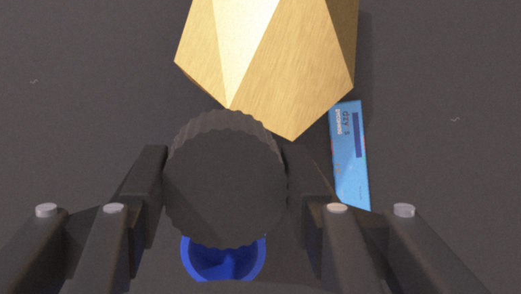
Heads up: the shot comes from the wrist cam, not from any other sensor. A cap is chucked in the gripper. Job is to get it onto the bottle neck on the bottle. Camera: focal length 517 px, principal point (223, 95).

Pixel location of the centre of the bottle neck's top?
(223, 250)
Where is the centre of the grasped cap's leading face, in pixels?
(224, 162)
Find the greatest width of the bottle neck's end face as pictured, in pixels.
82 px
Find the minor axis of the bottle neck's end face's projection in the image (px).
77 px
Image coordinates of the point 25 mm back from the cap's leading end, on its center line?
(224, 189)
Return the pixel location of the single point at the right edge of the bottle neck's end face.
(264, 253)
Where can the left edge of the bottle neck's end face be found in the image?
(181, 247)
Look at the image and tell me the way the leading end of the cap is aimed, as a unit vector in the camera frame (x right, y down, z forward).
[0.00, -0.20, 0.98]
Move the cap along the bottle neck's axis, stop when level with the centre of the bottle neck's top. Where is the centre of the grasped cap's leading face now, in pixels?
(224, 159)
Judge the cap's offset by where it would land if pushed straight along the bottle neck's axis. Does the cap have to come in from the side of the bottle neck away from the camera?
No
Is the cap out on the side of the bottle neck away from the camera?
No
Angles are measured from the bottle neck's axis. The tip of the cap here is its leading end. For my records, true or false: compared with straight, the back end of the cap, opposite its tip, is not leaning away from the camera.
False
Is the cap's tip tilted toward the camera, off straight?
Yes.
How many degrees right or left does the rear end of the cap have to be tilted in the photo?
1.7° left.
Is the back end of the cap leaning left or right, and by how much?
Right, 1.7°
